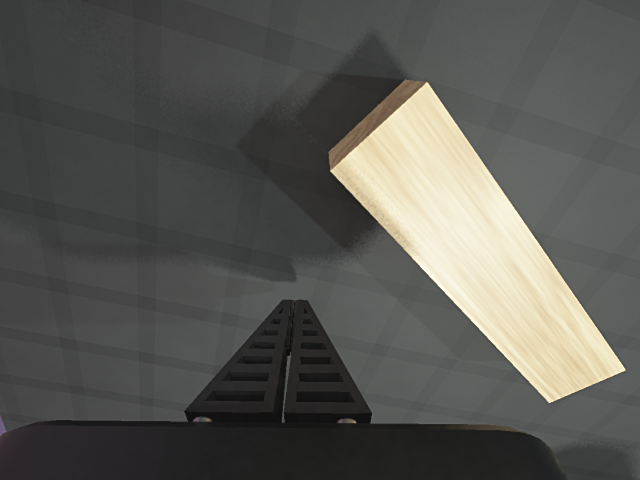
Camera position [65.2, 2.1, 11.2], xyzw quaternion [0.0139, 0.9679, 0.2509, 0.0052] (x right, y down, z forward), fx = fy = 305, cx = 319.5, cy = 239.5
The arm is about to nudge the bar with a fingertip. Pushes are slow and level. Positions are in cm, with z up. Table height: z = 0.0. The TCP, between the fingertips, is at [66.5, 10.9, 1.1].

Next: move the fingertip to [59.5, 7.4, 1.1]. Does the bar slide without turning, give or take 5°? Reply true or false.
false

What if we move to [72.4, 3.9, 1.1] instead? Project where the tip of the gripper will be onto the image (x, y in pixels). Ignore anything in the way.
[99, 138]

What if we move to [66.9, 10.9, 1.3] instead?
[286, 306]
